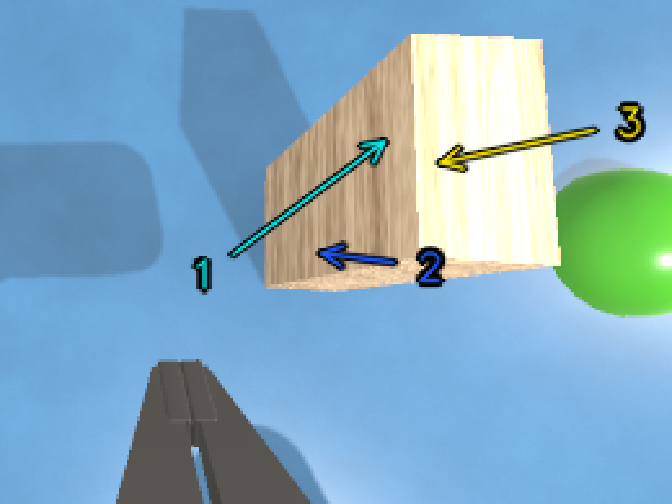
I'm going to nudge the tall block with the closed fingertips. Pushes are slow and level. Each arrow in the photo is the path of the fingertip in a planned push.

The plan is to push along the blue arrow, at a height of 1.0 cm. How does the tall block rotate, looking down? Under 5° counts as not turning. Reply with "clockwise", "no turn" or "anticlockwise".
clockwise
